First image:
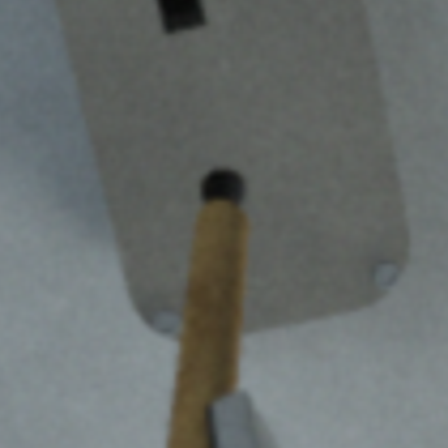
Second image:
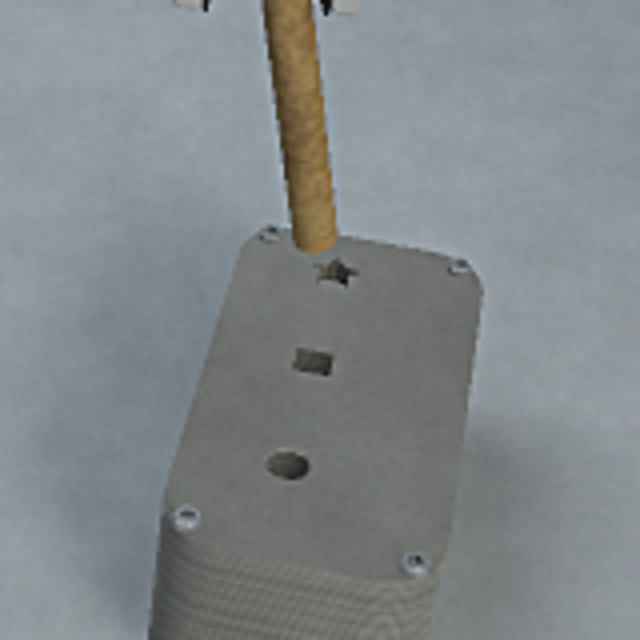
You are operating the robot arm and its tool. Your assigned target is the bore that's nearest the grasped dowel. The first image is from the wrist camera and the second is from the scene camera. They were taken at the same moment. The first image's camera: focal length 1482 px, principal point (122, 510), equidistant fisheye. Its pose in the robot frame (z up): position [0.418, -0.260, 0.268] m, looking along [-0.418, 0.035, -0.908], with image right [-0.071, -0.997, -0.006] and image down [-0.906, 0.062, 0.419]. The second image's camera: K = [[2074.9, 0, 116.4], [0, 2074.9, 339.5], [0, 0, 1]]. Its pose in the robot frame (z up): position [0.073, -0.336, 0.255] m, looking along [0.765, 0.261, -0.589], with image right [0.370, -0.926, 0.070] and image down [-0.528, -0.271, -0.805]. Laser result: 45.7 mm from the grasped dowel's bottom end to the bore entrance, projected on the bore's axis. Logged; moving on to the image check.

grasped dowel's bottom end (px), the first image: (222, 223)
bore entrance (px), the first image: (223, 190)
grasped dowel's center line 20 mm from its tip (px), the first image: (214, 301)
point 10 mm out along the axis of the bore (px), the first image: (226, 203)
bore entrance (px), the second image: (288, 463)
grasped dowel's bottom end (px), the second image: (315, 236)
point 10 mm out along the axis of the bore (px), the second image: (294, 421)
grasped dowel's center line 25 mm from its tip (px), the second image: (302, 132)
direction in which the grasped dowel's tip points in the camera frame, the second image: [0.15, 0.64, 0.75]
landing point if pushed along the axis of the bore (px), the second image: (284, 443)
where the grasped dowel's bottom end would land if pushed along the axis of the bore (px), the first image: (206, 161)
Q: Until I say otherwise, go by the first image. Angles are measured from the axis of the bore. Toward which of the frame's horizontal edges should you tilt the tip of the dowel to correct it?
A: Toward the bottom edge
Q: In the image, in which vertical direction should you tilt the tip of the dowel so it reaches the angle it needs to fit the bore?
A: Down
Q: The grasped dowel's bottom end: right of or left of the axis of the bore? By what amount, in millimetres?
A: 2.9 mm left
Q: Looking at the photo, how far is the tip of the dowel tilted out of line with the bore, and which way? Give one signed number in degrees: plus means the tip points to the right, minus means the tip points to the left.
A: 6°
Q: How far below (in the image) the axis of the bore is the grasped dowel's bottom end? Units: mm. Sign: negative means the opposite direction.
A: -5.1
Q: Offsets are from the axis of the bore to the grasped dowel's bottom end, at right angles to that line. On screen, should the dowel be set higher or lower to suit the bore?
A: lower
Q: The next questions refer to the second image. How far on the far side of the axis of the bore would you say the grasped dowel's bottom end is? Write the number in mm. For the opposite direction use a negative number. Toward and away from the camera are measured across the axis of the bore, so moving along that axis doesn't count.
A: 5.7
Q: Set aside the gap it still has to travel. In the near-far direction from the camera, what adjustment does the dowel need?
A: Move it nearer the camera.
